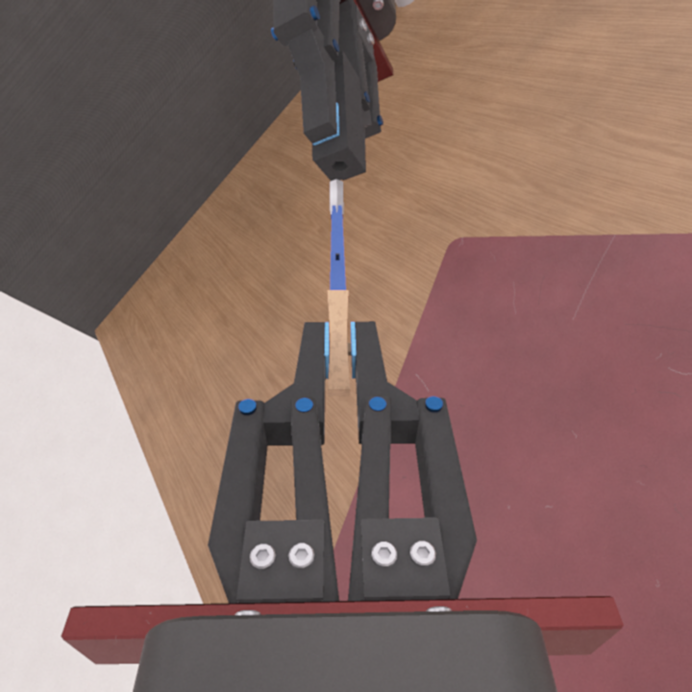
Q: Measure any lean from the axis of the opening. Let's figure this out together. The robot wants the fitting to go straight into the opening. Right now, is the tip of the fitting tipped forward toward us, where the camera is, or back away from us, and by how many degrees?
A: Back away from us, 2 degrees.
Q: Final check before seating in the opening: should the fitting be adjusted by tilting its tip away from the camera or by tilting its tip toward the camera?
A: It should be adjusted by tilting its tip 2° toward the camera.
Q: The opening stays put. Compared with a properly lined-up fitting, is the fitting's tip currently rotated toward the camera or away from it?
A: The tip is rotated 2° away from the camera.
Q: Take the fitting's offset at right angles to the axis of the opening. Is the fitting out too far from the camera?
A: No
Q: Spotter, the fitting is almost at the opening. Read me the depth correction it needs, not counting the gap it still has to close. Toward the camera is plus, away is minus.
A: -3.5 mm
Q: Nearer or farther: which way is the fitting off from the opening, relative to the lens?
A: Nearer
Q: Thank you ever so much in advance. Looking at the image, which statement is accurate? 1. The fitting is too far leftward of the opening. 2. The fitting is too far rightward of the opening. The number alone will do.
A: 1
